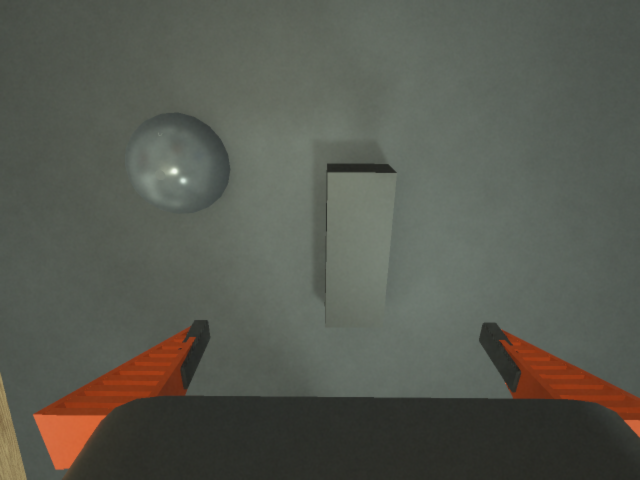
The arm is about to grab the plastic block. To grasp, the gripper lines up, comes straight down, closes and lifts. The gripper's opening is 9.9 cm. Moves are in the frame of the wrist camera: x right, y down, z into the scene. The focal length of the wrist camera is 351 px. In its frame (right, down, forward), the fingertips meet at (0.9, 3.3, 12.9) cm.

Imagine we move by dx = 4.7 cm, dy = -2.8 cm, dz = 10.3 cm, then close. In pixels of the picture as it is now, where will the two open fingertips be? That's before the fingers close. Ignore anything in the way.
(330, 246) and (480, 248)

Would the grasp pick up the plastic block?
No.

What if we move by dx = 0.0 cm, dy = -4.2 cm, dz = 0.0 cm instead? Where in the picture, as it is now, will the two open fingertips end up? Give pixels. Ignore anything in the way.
(209, 213) and (480, 216)

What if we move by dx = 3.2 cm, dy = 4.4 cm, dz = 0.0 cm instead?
(296, 448) and (566, 450)

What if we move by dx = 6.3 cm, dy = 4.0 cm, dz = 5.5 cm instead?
(363, 377) and (552, 379)

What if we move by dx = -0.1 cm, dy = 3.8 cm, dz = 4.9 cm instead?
(238, 379) and (434, 381)
